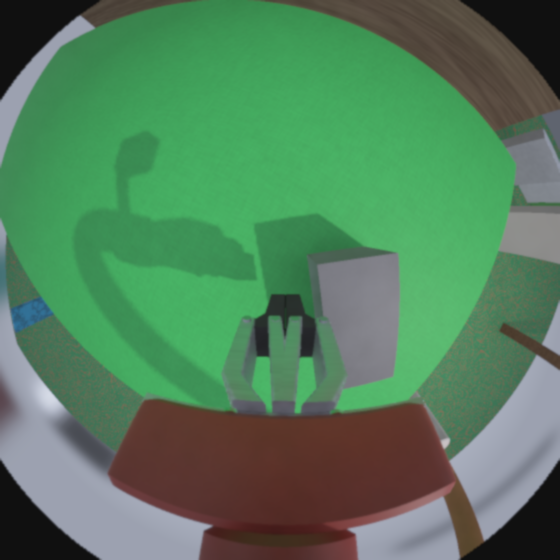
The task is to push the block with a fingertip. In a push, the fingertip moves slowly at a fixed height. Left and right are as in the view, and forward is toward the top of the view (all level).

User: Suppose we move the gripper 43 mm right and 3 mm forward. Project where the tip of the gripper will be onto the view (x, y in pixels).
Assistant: (345, 303)

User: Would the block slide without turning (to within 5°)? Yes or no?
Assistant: No

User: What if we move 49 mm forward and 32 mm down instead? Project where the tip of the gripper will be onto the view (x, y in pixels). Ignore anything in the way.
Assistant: (285, 236)

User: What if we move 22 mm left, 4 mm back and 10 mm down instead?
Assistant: (256, 308)

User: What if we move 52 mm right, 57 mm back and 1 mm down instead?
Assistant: (346, 370)

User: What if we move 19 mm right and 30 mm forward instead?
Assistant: (314, 265)
